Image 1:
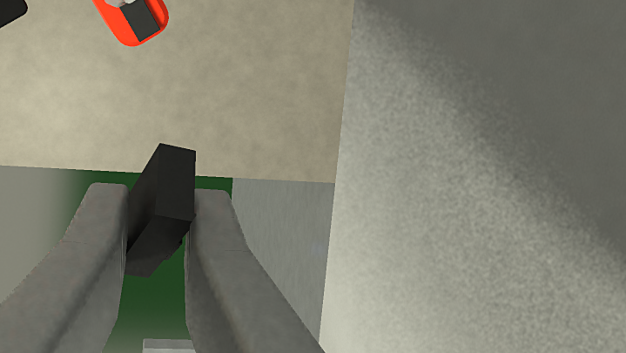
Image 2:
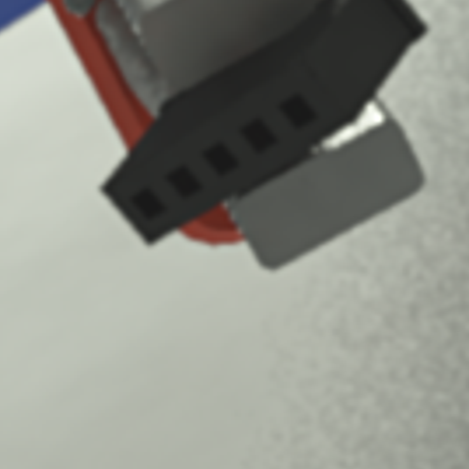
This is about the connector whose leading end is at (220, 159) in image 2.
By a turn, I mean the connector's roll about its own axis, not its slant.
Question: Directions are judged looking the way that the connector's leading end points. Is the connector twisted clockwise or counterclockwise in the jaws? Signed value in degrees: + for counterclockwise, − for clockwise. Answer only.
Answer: -15.8
